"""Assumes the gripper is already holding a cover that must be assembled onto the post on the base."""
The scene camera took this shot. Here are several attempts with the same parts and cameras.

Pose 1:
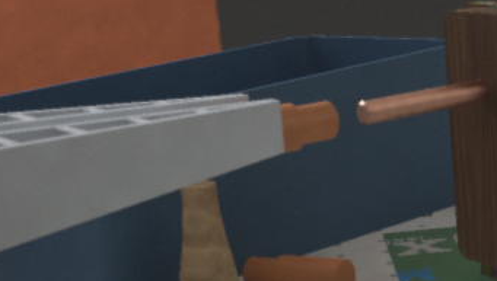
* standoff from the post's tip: 11.9 mm

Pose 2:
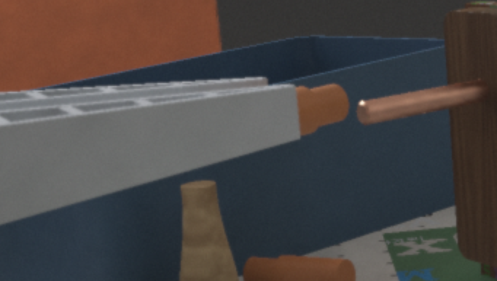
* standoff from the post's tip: 8.7 mm

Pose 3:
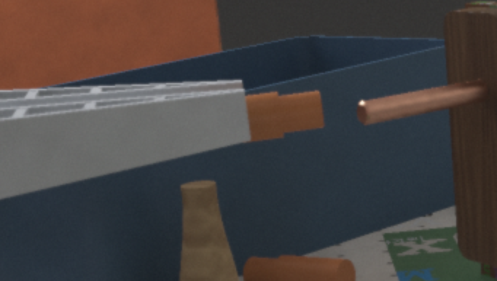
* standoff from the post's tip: 7.5 mm

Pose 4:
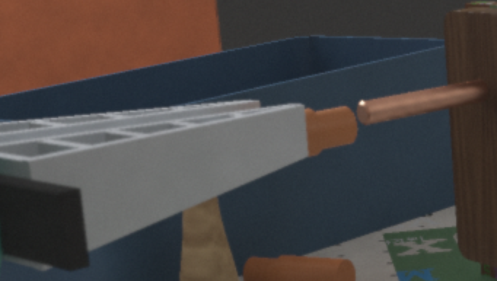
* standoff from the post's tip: 6.7 mm

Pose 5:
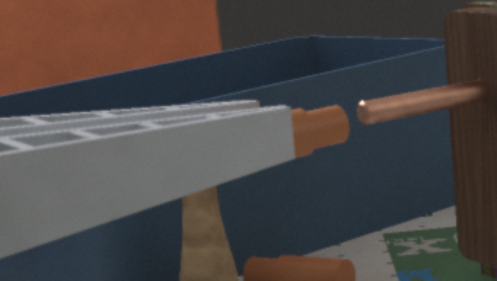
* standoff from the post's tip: 8.3 mm

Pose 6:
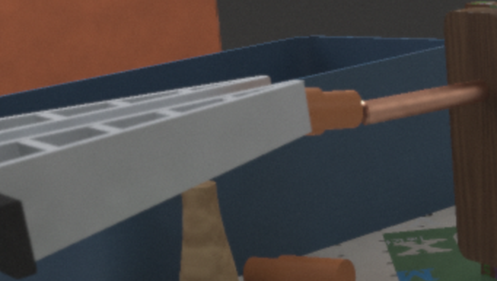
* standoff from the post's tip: 2.6 mm

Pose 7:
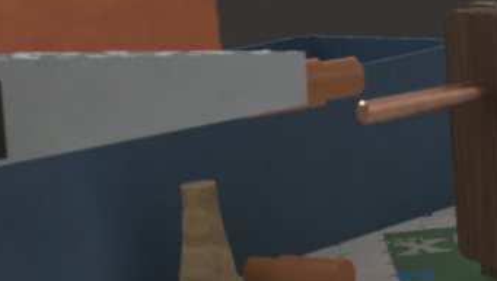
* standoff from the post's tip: 1.9 mm

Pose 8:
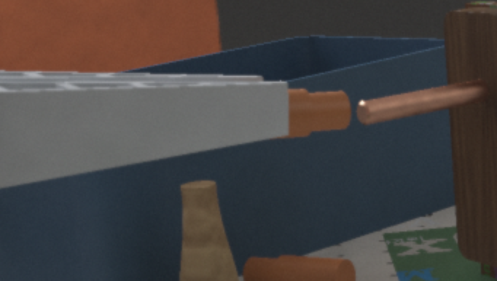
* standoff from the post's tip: 7.8 mm
